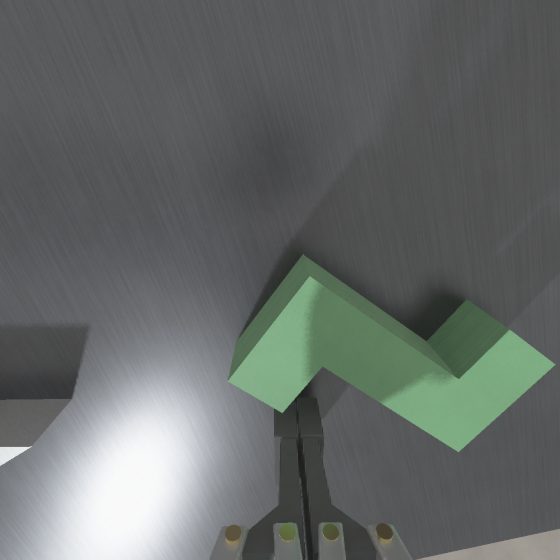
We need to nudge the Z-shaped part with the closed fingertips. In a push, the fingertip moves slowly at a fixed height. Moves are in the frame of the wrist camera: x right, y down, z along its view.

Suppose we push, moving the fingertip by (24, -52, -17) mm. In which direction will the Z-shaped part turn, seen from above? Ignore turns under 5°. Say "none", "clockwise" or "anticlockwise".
clockwise
